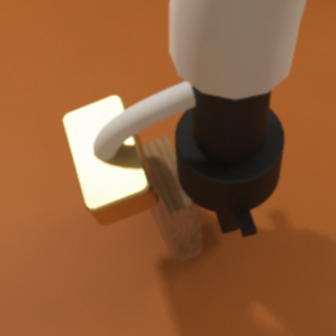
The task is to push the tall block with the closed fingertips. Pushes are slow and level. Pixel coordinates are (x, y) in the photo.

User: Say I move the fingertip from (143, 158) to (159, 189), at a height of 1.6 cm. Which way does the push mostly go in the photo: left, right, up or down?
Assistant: down

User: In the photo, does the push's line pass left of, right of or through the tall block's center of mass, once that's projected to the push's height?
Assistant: Through it

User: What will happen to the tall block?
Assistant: It slides along with almost no turn.
